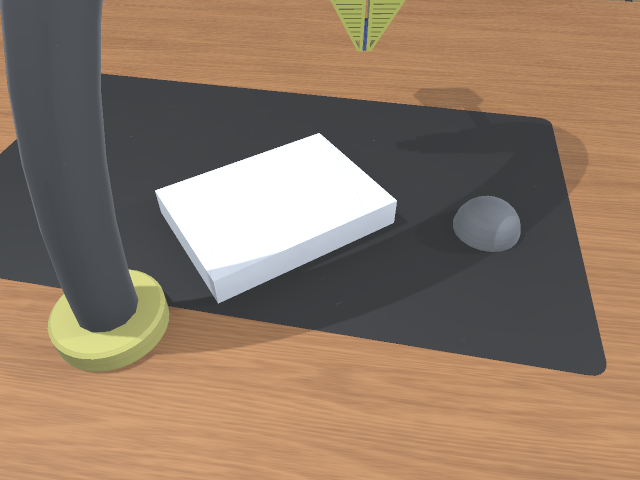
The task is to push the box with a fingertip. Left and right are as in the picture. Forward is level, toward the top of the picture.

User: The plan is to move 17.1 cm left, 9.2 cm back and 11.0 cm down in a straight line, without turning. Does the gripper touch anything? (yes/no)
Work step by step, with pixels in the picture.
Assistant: Path of the gripper's tip: [363, 49] to [192, 196]
Height above the table: 12.6 cm to 1.6 cm
After 19.8 cm, a finger hits the box at [211, 177].
Answer: yes
